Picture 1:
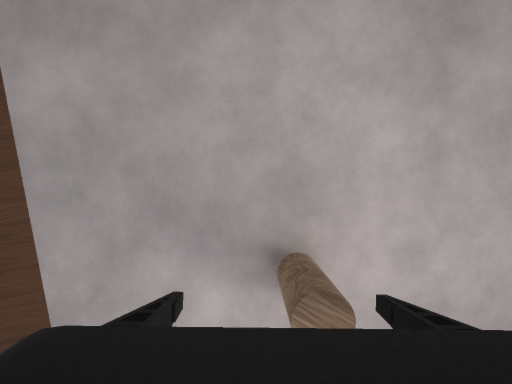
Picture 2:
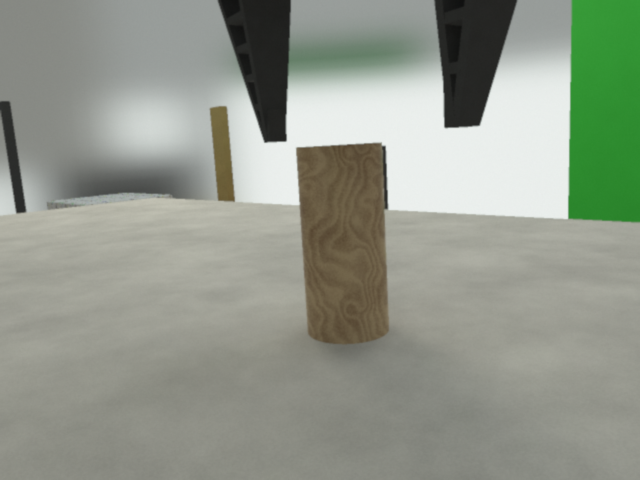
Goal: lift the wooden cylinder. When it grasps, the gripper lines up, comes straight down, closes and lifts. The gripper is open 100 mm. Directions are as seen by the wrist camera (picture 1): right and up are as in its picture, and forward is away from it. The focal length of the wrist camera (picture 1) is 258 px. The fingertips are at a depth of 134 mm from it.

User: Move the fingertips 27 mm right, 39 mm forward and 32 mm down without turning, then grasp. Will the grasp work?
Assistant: No
